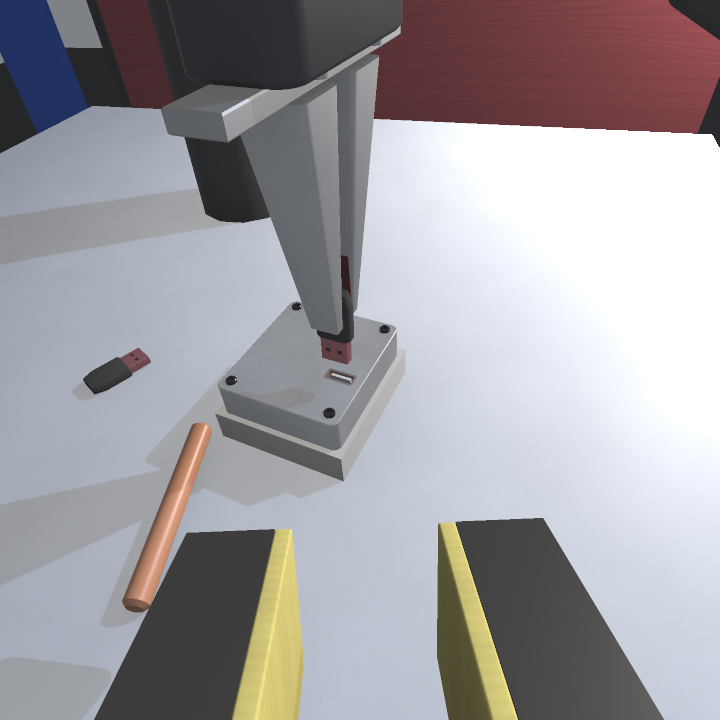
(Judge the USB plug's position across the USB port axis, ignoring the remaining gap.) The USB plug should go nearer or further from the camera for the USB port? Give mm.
Further, 3.1 mm.
